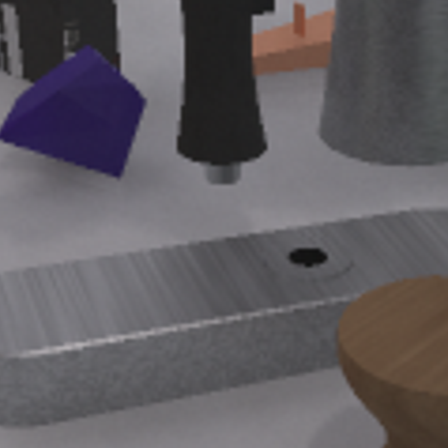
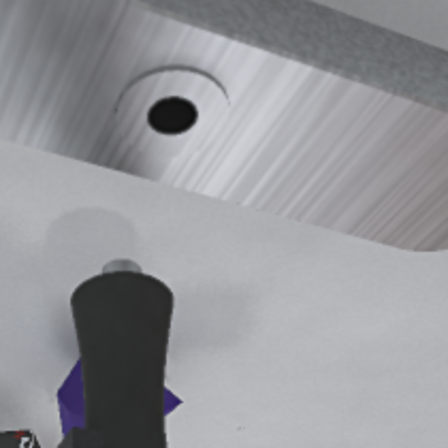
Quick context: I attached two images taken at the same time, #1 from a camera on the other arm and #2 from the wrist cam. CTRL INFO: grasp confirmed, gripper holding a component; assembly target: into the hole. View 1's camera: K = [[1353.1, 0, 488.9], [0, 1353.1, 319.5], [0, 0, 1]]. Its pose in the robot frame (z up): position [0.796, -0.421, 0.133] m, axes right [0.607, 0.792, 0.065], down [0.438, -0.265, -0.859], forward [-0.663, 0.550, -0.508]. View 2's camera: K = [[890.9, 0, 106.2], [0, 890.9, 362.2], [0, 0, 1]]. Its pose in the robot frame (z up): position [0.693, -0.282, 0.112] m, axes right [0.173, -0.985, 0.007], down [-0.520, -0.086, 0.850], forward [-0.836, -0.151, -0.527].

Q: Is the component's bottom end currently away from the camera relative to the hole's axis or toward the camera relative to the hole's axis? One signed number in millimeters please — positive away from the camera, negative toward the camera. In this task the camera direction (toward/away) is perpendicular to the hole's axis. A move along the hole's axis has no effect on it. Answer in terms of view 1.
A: 30.3

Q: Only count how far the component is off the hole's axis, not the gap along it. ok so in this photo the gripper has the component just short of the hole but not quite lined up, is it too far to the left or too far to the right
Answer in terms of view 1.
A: too far to the left

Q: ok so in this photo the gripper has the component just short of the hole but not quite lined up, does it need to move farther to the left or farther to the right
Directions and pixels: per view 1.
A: farther to the right

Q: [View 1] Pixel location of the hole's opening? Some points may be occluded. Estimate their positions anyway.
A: x=308, y=256

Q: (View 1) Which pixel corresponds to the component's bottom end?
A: x=223, y=178

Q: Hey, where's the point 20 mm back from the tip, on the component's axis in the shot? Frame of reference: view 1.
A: x=219, y=82

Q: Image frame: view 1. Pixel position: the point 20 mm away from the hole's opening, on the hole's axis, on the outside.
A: x=307, y=156

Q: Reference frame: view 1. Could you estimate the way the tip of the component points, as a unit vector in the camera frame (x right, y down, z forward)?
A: [-0.07, 0.86, 0.51]

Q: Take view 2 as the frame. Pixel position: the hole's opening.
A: x=172, y=116

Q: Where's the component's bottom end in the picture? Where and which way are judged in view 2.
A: x=121, y=270

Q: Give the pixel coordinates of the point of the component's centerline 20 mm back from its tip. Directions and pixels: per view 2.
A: x=123, y=369

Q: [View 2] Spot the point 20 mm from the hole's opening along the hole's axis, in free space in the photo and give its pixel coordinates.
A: x=179, y=224

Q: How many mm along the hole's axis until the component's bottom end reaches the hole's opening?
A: 1.8 mm

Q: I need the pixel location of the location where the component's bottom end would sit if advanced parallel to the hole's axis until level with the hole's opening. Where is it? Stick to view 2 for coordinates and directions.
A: x=121, y=262

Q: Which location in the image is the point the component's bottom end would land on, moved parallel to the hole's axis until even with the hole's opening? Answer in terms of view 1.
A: x=223, y=186

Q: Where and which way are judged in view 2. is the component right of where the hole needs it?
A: no

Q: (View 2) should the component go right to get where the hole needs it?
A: yes
